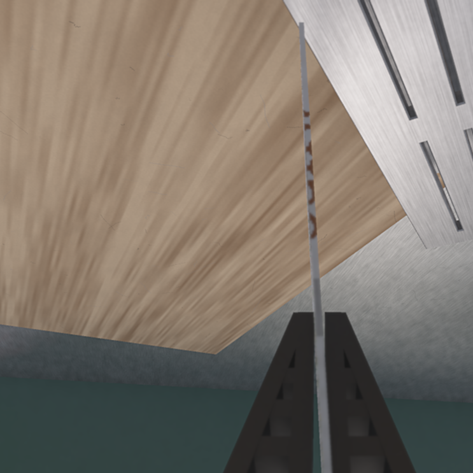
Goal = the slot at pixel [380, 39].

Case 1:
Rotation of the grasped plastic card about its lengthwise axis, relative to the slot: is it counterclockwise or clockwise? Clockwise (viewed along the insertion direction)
clockwise

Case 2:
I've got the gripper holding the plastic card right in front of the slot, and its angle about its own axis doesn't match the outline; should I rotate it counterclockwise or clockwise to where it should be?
Rotate it 25° counterclockwise.

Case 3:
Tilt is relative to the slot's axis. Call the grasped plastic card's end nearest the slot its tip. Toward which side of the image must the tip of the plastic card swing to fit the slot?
Right

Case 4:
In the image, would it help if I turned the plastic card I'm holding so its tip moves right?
Yes

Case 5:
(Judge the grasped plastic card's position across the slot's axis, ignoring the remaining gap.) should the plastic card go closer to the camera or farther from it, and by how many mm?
closer to the camera, 9 mm

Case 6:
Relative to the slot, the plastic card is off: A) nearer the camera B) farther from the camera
B

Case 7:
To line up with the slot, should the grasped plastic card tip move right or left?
right

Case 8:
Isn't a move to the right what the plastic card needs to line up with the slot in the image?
Yes

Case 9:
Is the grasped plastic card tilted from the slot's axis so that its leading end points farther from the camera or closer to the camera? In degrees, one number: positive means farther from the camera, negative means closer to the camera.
-6

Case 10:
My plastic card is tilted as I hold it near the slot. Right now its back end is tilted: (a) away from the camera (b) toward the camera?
a

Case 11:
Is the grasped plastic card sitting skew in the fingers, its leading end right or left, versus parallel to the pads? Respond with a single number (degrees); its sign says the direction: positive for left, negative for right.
3

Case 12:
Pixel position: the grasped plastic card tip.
[304, 117]

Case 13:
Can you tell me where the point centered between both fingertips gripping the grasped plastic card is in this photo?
[319, 321]

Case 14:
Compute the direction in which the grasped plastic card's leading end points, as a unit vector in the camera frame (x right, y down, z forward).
[-0.06, -0.92, 0.38]

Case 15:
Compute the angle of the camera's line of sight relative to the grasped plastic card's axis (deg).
53

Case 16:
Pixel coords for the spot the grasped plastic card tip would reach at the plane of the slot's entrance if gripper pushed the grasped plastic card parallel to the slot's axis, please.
[305, 75]
